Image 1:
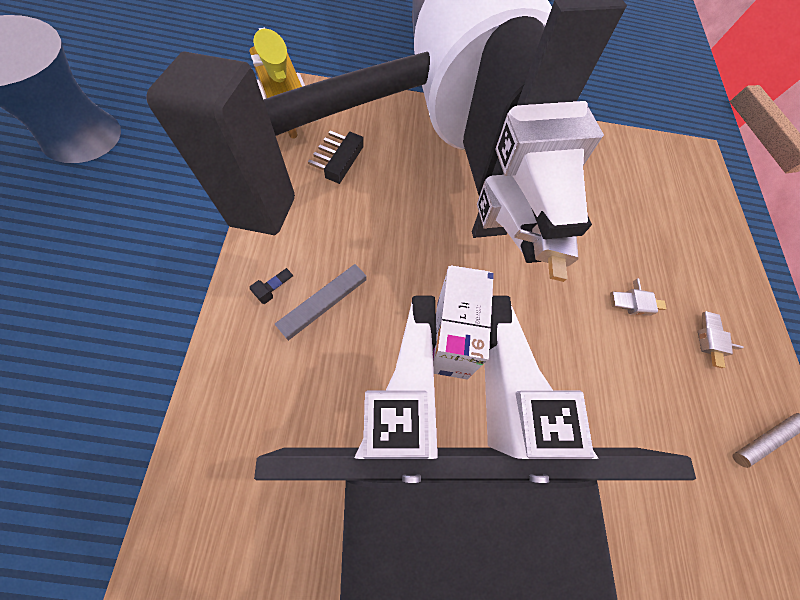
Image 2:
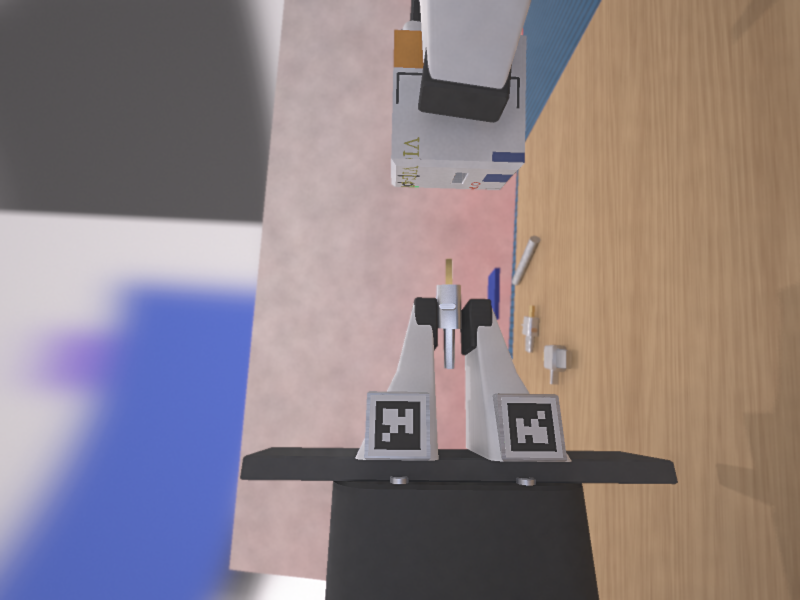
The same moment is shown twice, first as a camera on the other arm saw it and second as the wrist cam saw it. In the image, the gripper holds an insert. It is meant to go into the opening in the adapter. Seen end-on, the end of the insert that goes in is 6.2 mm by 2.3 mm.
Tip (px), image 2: (448, 260)
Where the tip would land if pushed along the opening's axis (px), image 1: (559, 310)
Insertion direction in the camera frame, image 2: [0.02, -1.00, 0.03]
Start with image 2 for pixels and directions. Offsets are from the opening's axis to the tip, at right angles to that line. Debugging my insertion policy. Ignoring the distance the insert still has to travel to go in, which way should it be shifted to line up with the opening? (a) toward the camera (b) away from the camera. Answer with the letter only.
a
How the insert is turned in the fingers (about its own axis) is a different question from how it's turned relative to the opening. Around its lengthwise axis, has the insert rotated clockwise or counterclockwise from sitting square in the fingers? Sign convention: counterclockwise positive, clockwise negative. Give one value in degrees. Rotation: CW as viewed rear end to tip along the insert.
11.7
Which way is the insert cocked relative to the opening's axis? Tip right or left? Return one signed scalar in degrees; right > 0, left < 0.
-1.4
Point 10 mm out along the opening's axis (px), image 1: (463, 266)
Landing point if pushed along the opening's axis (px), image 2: (449, 221)
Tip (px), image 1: (558, 279)
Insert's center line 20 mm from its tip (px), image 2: (449, 316)
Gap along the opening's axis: 13.7 mm
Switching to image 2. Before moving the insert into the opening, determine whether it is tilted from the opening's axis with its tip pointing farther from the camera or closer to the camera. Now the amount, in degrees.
2.2 degrees farther
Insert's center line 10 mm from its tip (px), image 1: (556, 257)
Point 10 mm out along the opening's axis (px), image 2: (458, 220)
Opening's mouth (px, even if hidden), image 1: (460, 289)
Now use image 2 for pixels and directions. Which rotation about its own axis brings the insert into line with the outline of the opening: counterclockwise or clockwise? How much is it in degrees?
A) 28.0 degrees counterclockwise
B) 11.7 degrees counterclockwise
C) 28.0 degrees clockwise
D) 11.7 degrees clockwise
D
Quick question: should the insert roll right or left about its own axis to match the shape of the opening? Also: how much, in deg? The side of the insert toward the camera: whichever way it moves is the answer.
11.7 degrees right
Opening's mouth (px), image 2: (459, 178)
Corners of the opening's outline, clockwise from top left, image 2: (456, 173), (467, 173), (461, 184), (451, 183)
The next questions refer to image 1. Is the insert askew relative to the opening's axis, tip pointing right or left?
Right
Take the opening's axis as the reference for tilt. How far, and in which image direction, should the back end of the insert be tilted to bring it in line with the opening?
2.6° to the right
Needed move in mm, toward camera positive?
15.6 mm
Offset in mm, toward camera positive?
-15.6 mm
